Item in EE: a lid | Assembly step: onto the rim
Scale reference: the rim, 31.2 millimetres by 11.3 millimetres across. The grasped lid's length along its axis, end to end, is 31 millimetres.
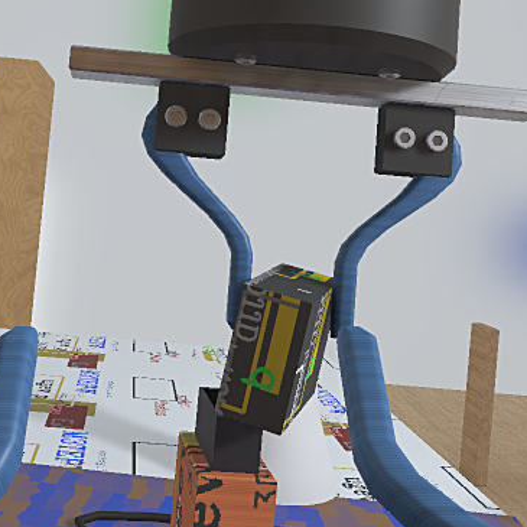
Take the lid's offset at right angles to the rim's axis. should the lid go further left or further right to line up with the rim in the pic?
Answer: further left
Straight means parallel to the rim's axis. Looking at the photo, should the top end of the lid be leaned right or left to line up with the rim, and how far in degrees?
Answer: Left, 8°
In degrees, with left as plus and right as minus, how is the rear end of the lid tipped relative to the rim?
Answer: -8°
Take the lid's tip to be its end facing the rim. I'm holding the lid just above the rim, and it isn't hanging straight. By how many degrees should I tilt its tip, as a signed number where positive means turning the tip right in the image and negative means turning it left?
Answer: 8°
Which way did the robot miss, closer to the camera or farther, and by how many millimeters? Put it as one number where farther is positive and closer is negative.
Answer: -9.7 mm
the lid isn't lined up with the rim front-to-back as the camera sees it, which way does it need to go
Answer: back, away from the camera
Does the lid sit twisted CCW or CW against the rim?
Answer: It sits twisted 26° CW.
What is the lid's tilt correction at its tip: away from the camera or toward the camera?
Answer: The tip needs 7° toward the camera.
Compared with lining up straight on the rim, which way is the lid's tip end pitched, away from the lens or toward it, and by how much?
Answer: Away from the lens, 7°
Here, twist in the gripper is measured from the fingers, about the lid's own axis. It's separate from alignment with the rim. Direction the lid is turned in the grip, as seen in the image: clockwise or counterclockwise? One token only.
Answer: clockwise
